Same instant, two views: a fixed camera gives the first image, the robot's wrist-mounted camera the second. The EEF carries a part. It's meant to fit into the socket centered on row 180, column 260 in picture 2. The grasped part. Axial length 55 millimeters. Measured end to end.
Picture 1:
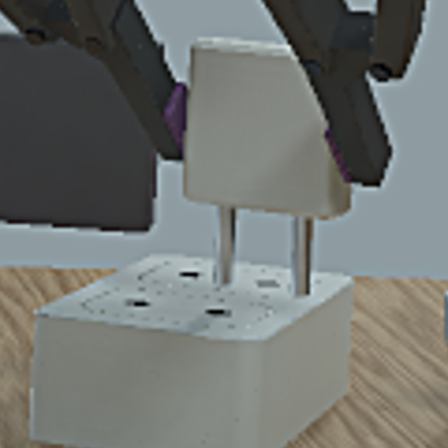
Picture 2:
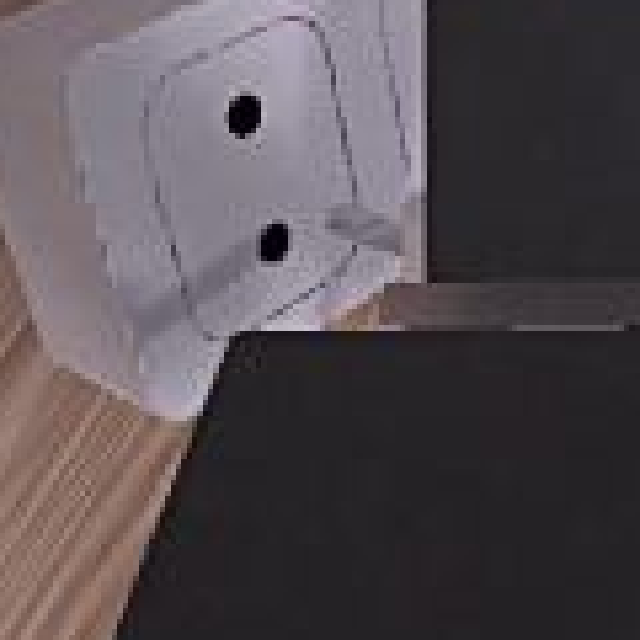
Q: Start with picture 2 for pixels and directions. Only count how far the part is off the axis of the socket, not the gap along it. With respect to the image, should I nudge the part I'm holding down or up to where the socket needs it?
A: up
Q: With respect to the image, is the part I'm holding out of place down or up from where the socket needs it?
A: down
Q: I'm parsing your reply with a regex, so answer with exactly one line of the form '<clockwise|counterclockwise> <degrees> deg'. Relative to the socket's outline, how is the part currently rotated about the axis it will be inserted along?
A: clockwise 10 deg
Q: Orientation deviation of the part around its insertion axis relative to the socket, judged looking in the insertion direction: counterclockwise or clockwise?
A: clockwise
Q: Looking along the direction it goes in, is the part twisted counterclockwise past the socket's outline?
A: No.
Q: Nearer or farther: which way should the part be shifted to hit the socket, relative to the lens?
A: Nearer
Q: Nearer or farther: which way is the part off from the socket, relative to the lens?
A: Farther
